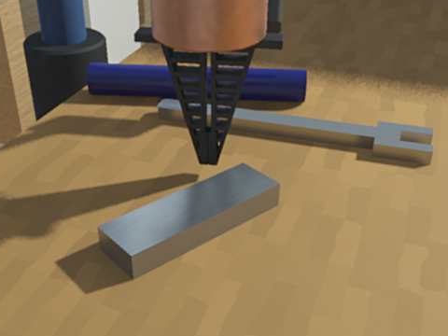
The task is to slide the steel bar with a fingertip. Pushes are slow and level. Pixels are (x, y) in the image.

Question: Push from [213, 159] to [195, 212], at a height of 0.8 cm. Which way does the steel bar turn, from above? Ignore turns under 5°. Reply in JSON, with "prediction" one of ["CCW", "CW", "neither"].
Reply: {"prediction": "CW"}
